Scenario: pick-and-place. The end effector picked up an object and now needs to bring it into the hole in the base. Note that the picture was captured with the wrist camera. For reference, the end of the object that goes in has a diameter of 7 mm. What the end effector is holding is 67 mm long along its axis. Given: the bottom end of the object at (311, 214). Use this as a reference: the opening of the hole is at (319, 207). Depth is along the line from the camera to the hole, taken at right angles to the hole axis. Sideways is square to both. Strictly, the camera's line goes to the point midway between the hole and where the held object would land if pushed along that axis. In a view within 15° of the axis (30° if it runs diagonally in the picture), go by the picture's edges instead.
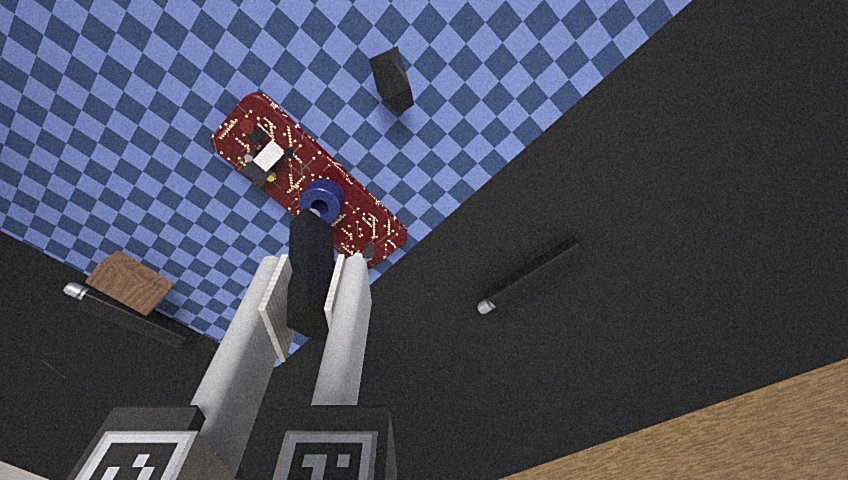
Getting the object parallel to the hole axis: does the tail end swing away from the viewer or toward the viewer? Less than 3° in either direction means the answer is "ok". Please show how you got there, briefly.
Tip at (311, 214)
50 mm back along its center line: (312, 287)
If it were straight, that would be at (271, 293)
The difference has a component of 17.1 px toward the viewer
At about 2.39 px/mm, that's 17.1 / 2.39 = 7.2 mm
Its tail end leans asin(7.2 / 50) = 8° that way, so its tip points away from the viewer
Final answer: Away
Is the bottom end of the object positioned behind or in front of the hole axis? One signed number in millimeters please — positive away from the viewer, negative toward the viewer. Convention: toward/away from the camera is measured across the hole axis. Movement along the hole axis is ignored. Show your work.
Tip at (311, 214), hole at (319, 207)
Gap along the axis ≈ 12.3 mm
Pushed straight in, it lands at (318, 200)
Its miss has a component of 5.3 px toward the viewer
Scale that way ≈ 1.9 px/mm
Offset = 5.3 / 1.9 = 2.8 mm
Final answer: -2.8
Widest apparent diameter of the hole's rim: 18 px
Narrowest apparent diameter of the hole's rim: 15 px
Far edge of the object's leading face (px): (309, 219)
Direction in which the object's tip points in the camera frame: [-0.25, -0.51, 0.82]
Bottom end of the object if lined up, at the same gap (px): (313, 221)
